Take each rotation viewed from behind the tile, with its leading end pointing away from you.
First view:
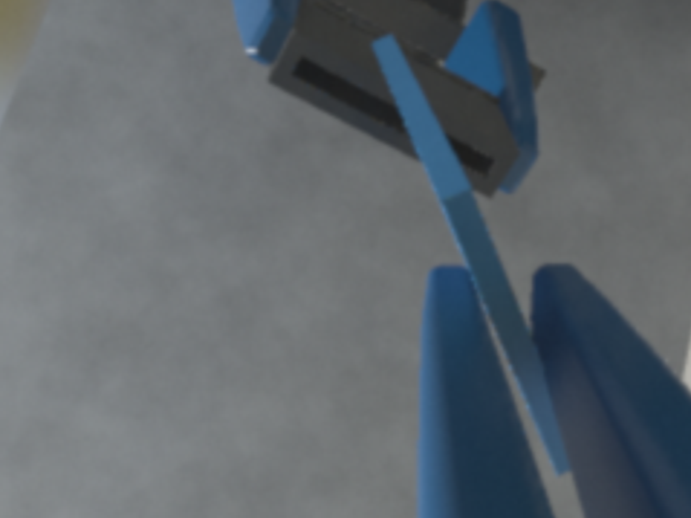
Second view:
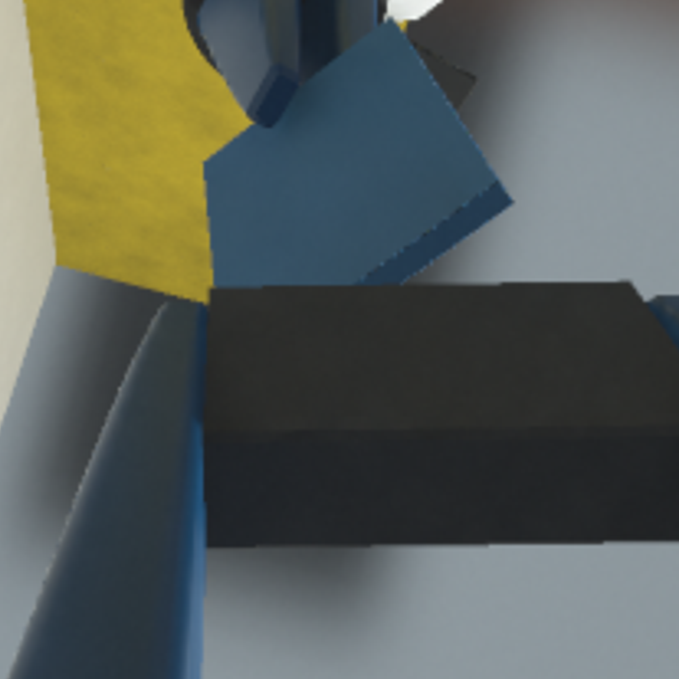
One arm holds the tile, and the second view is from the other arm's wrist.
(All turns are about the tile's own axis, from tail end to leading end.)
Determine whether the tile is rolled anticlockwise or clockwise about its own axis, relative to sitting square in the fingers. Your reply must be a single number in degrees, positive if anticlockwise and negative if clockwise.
23
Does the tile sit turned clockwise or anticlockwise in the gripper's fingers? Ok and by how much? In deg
anticlockwise, 23°
